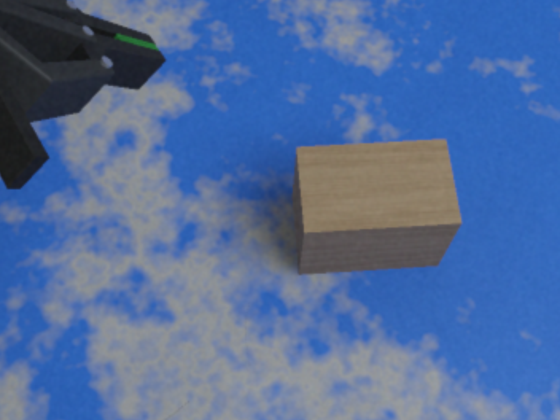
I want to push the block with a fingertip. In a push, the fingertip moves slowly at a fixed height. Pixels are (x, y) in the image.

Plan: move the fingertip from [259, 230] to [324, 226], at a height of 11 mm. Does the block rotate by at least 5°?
No
